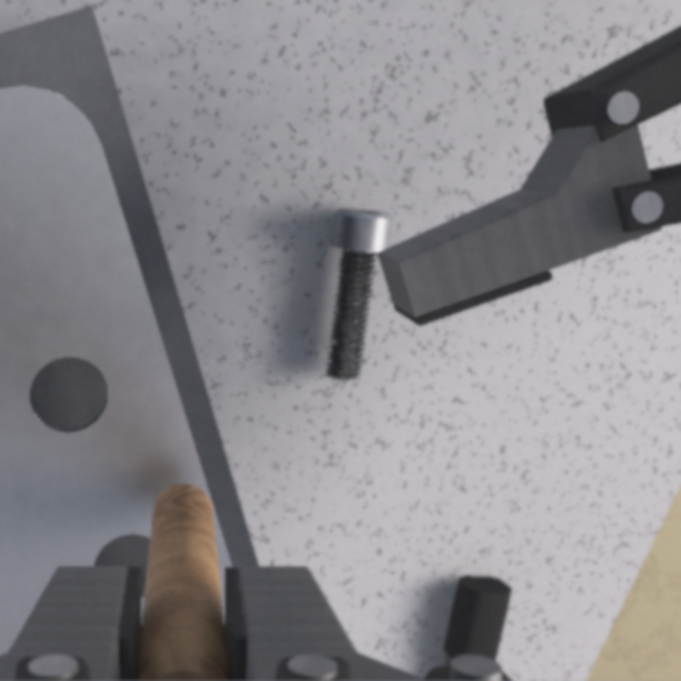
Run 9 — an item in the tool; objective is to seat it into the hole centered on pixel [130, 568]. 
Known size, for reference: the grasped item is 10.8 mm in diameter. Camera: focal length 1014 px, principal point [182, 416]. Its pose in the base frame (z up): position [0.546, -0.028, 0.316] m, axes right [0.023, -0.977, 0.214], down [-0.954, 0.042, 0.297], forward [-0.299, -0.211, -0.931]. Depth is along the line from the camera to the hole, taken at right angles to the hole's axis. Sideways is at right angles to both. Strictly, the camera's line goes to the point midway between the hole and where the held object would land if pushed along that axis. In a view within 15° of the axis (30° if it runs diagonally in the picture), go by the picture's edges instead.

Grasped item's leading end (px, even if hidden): [182, 510]
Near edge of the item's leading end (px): [174, 490]
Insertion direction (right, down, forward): [-0.21, -0.30, 0.93]
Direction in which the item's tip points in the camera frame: [0.00, -0.20, 0.98]
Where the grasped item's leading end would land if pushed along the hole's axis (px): [175, 496]
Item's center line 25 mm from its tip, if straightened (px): [216, 571]

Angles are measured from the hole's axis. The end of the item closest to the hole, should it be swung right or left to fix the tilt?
It should be swung left.

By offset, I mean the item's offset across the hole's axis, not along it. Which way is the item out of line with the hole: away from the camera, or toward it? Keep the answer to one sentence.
It is out of line toward the camera.

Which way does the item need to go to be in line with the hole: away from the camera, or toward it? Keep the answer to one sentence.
It needs to go away from the camera.

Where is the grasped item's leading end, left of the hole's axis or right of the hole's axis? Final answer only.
Right

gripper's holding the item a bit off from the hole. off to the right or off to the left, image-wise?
to the right

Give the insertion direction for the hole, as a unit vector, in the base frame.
[0.00, 0.00, -1.00]

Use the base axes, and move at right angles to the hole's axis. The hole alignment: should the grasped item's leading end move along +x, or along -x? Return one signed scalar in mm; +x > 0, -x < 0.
-14.0

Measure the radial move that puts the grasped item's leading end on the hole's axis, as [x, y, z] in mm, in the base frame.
[-14.0, 8.4, 0.0]

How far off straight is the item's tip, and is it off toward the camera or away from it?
11°, away from the camera

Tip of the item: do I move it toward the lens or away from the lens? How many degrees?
Toward the lens, 11°

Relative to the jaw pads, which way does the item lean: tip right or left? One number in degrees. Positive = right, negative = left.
0
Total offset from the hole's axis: 16.3 mm
